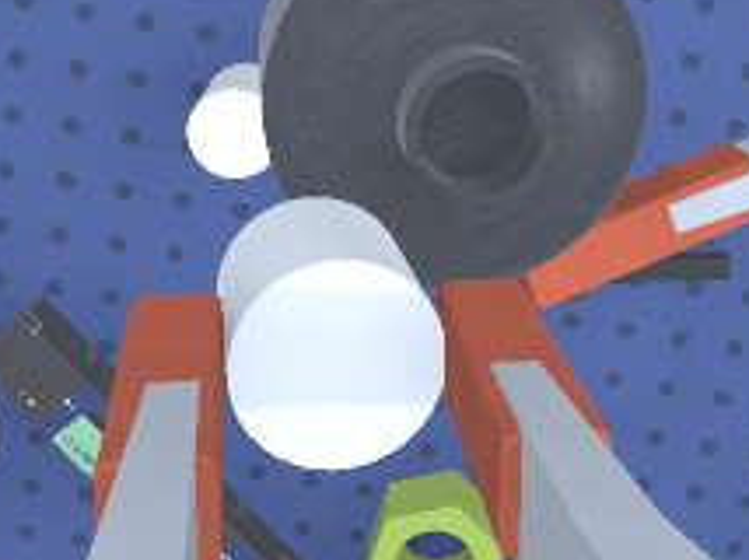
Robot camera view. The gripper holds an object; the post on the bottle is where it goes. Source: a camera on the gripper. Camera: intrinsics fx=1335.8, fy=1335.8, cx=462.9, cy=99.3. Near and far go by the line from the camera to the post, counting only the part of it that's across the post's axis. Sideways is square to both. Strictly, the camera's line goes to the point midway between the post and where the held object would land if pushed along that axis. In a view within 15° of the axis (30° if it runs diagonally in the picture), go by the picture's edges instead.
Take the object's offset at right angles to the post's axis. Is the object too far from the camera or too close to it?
Too far from the camera, by 11 mm.

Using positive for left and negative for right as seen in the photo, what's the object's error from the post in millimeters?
+29 mm

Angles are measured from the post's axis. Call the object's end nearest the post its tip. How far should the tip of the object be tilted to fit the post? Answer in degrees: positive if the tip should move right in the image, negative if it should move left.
+3°

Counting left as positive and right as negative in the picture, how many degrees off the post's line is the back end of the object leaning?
-3°
